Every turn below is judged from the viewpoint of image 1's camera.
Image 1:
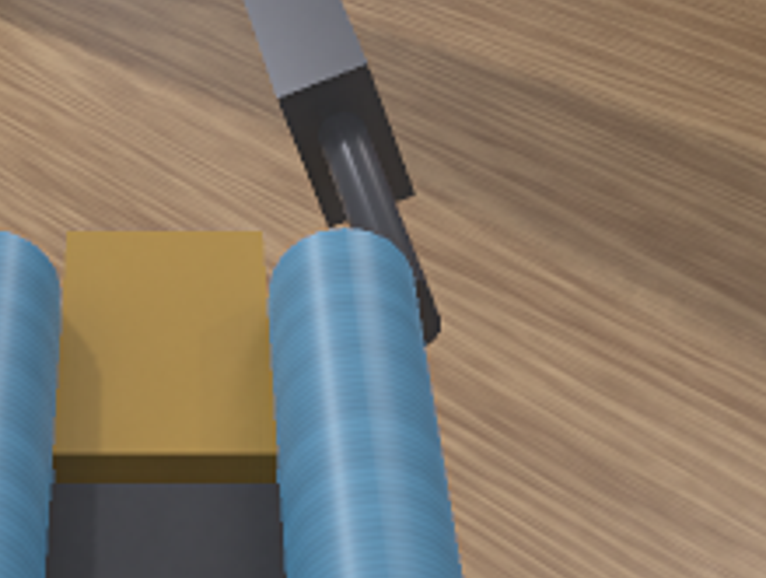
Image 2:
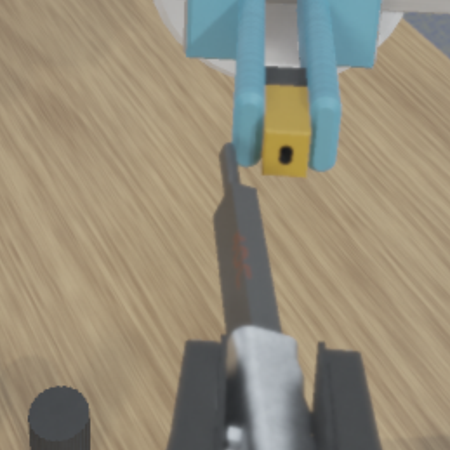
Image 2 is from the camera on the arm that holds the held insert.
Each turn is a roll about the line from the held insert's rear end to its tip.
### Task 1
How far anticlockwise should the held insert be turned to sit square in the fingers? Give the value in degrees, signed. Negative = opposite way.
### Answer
-20.4
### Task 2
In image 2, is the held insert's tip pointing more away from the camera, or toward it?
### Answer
away
